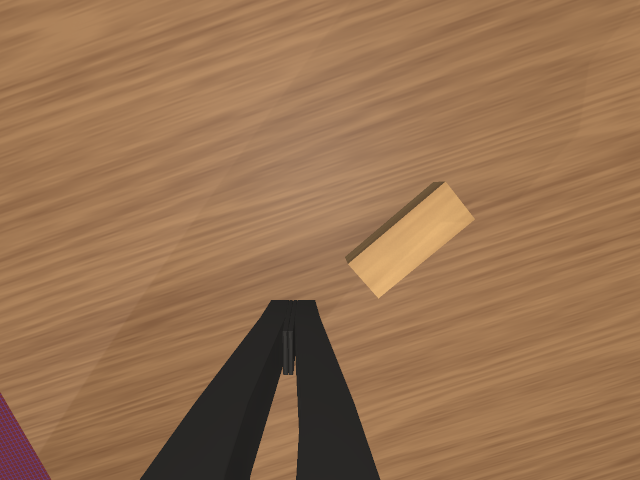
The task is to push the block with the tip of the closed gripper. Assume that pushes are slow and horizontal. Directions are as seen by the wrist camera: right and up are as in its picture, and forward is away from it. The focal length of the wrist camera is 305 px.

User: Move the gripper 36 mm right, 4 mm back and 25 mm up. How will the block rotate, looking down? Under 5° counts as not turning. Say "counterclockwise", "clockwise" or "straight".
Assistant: straight

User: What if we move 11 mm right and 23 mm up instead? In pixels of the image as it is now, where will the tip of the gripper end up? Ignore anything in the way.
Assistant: [314, 274]

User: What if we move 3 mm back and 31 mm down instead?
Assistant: [292, 379]
